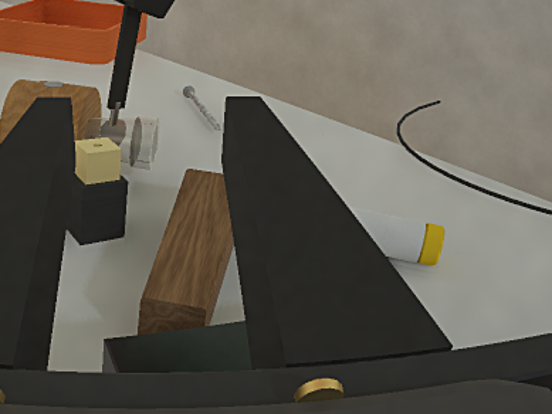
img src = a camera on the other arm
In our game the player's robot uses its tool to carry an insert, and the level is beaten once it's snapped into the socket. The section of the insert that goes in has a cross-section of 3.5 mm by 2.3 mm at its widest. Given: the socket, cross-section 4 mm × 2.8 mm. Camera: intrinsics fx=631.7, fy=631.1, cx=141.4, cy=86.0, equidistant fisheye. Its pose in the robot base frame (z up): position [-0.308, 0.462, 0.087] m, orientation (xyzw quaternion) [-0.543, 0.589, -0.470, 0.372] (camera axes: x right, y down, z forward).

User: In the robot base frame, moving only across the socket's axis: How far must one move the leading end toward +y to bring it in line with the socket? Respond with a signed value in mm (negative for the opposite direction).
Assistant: +6.2
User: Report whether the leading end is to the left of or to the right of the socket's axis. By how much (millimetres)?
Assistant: 5.5 mm right
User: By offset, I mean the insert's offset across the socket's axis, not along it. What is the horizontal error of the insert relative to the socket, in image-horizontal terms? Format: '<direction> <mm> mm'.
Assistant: right 5.5 mm
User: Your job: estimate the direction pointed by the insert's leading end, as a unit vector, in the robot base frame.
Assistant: [0.05, 0.10, -0.99]
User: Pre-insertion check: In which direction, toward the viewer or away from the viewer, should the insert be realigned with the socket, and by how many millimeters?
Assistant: Toward the viewer, 6.9 mm
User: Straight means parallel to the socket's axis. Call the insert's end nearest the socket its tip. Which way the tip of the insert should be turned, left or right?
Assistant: It should be turned to the right.
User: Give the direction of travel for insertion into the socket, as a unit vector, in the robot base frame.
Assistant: [0.00, 0.00, -1.00]
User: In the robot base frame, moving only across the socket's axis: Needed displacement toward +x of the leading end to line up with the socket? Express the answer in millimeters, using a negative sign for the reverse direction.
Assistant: -6.4
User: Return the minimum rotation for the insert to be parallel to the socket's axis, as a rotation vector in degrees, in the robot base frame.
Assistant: [-6, 3, 0]
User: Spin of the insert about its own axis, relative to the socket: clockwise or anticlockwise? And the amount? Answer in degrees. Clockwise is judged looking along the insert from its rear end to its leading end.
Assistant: Can't tell exactly from this view: probably between 33° clockwise and 41° anticlockwise. A closer look or another angle would help.
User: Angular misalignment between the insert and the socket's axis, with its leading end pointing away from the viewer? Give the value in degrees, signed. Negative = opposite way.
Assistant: +2
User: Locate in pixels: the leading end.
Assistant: (112, 124)
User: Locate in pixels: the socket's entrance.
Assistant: (97, 145)
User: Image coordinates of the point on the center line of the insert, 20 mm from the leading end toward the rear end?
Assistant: (121, 76)
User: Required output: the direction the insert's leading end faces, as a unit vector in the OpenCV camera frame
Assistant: [-0.18, 0.93, 0.31]
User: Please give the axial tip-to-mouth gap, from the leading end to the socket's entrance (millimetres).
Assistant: 6.2
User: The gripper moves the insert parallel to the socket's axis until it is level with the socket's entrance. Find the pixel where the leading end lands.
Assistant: (111, 139)
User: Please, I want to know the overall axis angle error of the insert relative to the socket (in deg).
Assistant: 6
